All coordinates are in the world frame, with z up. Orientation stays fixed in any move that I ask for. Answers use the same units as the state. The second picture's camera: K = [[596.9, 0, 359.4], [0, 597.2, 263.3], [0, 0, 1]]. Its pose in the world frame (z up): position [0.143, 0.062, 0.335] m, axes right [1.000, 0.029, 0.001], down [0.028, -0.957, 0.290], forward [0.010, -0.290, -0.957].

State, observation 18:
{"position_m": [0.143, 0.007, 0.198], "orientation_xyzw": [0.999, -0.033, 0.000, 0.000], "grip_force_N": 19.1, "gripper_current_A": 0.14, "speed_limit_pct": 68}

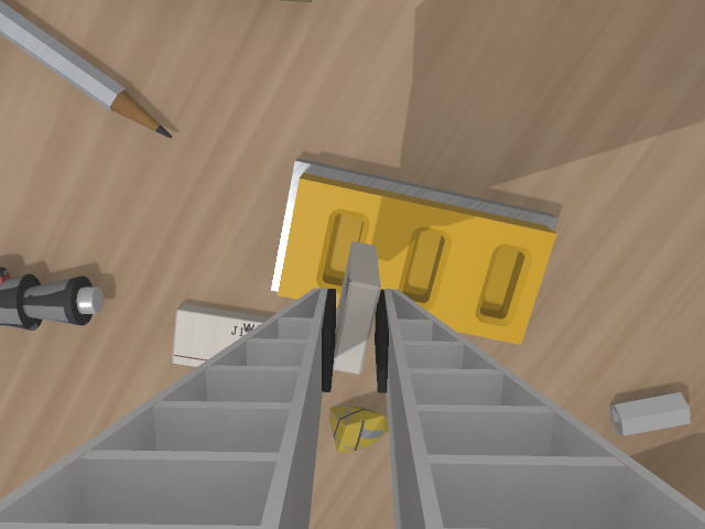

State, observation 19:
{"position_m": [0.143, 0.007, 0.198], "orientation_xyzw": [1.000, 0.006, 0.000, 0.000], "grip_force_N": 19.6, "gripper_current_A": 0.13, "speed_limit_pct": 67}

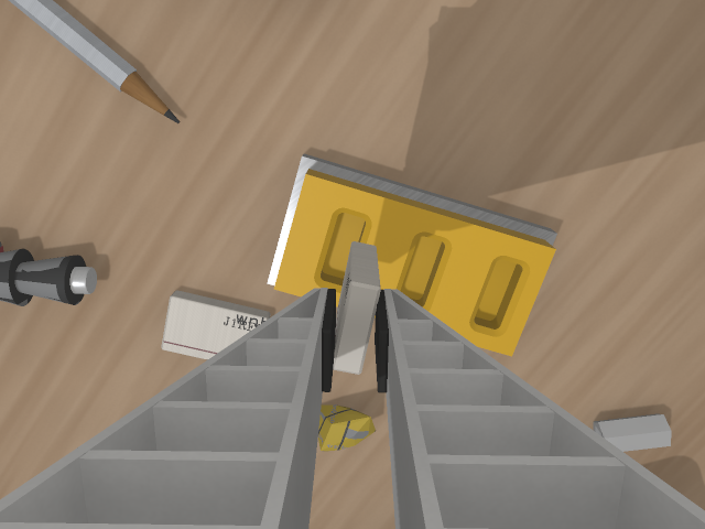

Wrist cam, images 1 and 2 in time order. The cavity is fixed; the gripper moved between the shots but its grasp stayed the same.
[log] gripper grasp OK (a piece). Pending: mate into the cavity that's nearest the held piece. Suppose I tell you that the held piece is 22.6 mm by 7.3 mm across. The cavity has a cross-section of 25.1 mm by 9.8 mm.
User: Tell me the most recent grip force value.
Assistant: 19.6 N

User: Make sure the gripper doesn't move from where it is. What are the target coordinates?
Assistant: [0.143, 0.007, 0.198]
